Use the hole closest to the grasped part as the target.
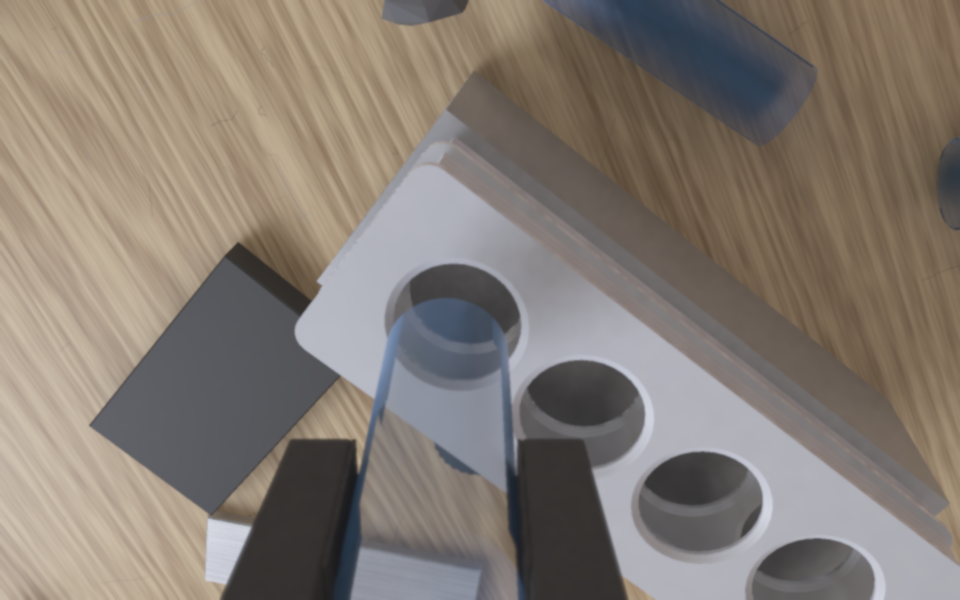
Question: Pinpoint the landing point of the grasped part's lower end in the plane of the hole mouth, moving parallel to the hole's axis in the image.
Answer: (455, 327)
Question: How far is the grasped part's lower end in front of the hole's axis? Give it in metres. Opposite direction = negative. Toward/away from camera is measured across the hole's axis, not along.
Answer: -0.0003
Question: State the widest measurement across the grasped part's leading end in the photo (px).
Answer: 110 px
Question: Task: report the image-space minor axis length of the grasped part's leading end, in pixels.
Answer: 99 px
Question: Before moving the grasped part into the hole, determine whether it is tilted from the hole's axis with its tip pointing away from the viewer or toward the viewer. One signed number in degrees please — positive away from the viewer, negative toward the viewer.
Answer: 2
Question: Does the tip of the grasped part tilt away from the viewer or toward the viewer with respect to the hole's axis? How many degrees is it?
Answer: away, 2°
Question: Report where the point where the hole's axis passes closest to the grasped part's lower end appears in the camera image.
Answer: (448, 351)
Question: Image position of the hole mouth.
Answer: (456, 326)
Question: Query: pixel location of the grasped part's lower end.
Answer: (447, 352)
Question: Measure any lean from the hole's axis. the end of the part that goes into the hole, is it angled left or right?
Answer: left
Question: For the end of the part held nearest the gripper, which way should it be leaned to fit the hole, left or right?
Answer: left
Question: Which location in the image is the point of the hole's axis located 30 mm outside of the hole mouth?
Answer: (433, 395)
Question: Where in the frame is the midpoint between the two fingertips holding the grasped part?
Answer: (437, 489)
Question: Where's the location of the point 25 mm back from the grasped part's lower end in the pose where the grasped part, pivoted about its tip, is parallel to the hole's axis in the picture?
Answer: (426, 416)
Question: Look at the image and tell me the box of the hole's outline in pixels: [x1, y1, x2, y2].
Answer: [392, 265, 521, 383]
